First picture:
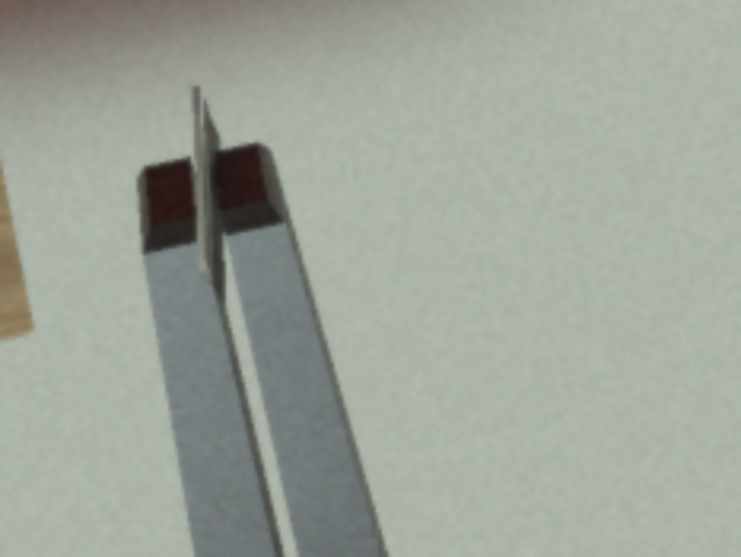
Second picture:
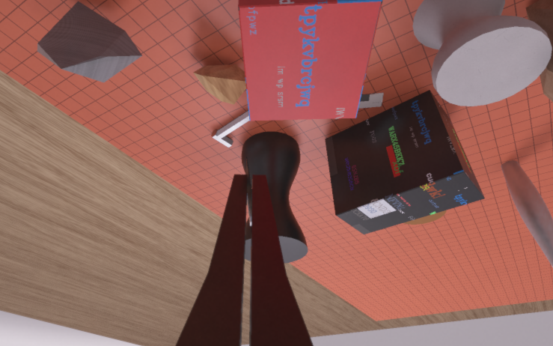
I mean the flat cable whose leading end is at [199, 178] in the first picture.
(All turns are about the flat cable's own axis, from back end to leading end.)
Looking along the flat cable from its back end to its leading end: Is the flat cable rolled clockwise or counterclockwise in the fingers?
Counterclockwise
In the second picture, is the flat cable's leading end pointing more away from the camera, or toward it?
Away
